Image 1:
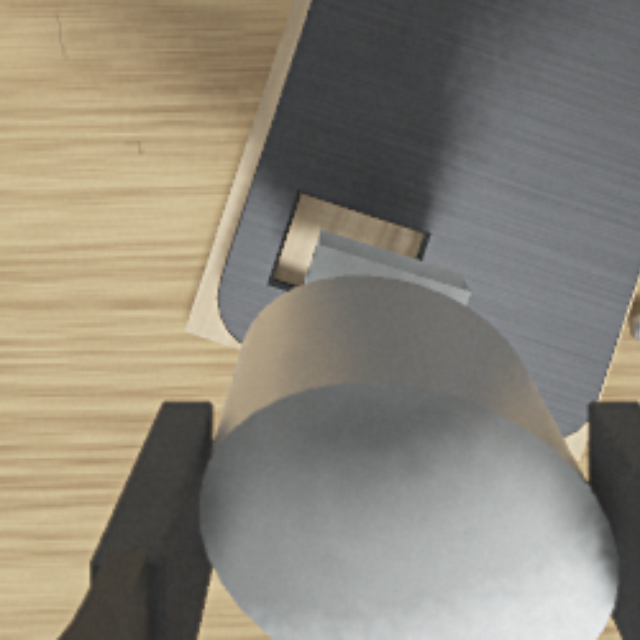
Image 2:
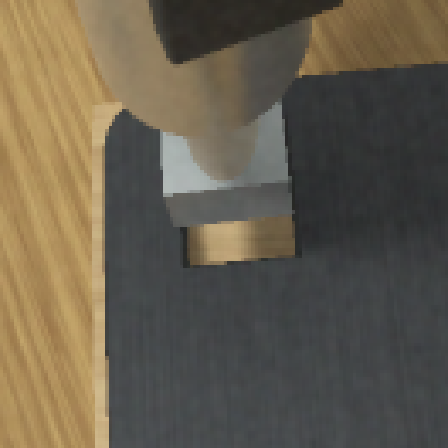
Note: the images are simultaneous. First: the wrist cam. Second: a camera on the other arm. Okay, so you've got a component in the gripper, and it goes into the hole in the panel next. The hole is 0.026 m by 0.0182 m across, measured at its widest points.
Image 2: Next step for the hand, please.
Shift the component 4.4 mm away from the camera. Then slide it straight in.
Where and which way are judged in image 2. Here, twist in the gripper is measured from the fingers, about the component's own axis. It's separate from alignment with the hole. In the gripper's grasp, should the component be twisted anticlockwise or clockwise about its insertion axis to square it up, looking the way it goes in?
Anticlockwise
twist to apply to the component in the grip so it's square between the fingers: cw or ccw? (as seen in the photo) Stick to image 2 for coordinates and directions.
ccw
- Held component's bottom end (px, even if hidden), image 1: (375,297)
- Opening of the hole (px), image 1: (349,258)
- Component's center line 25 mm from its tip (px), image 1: (383,354)
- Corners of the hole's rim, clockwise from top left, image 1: (301,194), (425,235), (397,322), (272,282)
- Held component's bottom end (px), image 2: (227,152)
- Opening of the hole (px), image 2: (236,190)
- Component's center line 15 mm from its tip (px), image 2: (217,97)
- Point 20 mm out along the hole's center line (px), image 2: (225,128)
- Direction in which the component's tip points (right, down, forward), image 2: [0.02, 0.46, 0.89]
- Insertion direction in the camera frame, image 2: [0.02, 0.46, 0.89]
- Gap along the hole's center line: 19.9 mm
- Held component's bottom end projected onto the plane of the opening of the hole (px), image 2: (239,212)
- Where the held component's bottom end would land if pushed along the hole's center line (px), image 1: (370,265)
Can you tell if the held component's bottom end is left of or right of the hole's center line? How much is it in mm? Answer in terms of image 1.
4.1 mm right
